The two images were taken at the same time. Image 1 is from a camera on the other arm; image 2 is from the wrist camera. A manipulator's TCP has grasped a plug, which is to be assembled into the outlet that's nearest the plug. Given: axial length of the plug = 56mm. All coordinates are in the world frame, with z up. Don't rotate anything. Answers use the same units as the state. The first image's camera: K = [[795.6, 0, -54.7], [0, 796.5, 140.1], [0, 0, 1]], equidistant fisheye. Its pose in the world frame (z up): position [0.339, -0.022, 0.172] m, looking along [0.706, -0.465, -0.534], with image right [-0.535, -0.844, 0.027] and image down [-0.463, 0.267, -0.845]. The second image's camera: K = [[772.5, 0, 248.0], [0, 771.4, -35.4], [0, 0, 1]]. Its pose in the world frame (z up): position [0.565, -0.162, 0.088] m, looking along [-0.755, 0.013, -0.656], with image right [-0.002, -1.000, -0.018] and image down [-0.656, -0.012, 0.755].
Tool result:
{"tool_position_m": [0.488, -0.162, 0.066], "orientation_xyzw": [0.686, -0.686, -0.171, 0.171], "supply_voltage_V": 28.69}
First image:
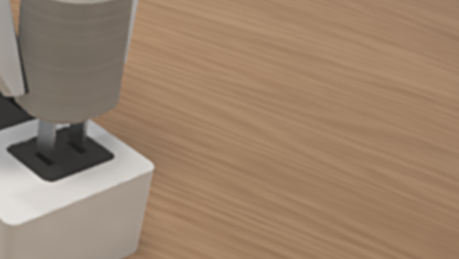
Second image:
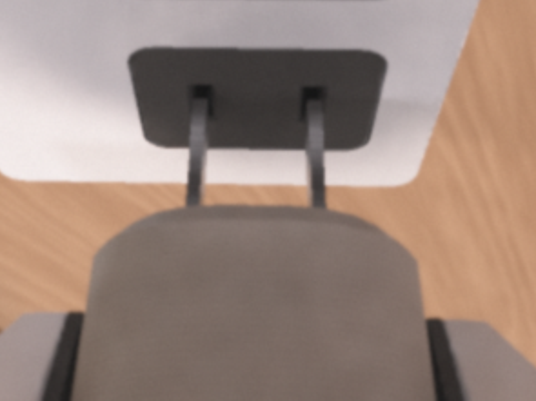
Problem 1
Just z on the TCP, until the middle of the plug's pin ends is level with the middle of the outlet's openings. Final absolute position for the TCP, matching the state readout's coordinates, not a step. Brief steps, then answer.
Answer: Now at [0.488, -0.162, 0.066]
Move by [0.000, 0.000, -0.001]
x: 0.488 + 0.000 = 0.488
y: -0.162 + 0.000 = -0.162
z: 0.066 - 0.001 = 0.065
Answer: [0.488, -0.162, 0.065]
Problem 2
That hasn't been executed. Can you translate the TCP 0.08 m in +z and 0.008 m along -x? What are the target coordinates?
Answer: [0.480, -0.162, 0.146]
